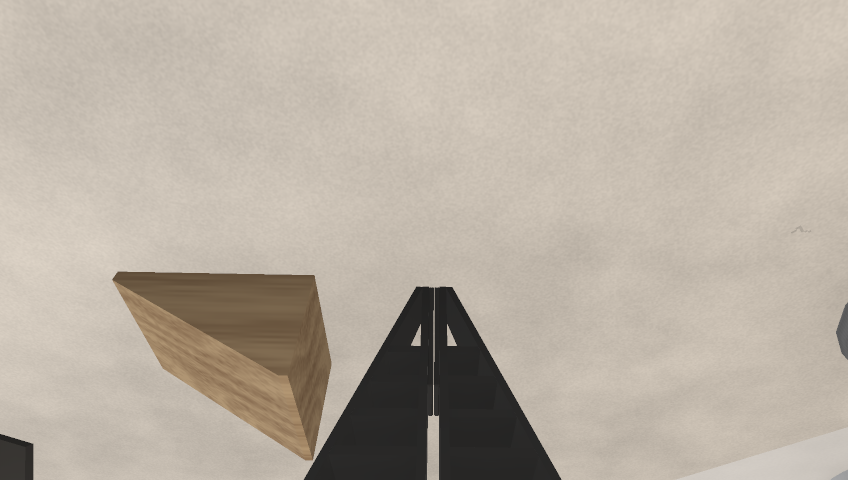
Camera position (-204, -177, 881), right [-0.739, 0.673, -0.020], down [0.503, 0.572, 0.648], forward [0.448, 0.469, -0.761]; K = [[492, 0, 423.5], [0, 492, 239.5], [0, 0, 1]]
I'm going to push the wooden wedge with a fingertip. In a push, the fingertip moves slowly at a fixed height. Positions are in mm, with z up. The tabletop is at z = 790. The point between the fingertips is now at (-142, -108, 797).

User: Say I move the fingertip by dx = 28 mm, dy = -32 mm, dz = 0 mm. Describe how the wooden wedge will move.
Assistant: It slides, and turns counterclockwise by about 35° (seen from above).
